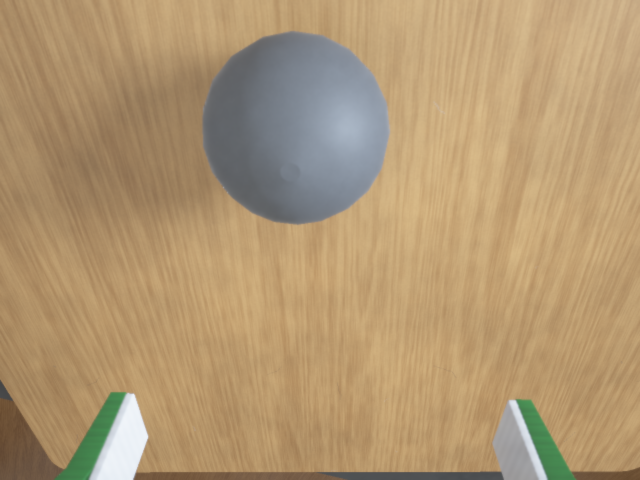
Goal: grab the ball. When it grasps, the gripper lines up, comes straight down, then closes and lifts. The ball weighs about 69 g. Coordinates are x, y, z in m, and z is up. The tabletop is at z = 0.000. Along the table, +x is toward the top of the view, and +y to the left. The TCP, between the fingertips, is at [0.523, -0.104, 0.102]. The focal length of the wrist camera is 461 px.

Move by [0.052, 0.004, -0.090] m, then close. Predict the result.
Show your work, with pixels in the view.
Open fingertips: [182, 106] and [441, 110]
Their height above the table: 0.012 m
Way in: clear.
The fingers overlap it by 0.049 m from their tips.
Width at the pads: 0.060 m
Once gripped, the pads press on it head-on.
Weight: about 69 g
Center of mass: [296, 132], 0.002 m horizontally from the middle of where it's gripped
The pads can hold that.
Answer: It's held firmly, and lifts cleanly.

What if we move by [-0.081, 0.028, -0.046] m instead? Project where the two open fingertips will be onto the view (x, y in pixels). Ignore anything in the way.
[152, 438] and [363, 442]

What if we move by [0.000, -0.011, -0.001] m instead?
[184, 413] and [540, 419]
